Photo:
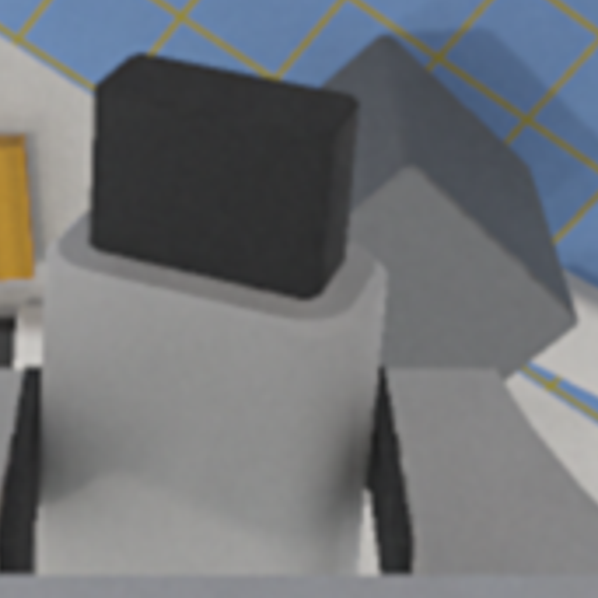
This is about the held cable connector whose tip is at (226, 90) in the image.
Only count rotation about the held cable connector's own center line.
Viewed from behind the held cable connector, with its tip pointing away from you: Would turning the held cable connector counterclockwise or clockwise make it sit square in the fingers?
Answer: clockwise
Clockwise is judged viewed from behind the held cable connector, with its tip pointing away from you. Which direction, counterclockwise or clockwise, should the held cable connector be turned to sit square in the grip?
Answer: clockwise
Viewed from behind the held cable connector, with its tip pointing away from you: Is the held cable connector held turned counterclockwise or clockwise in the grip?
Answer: counterclockwise
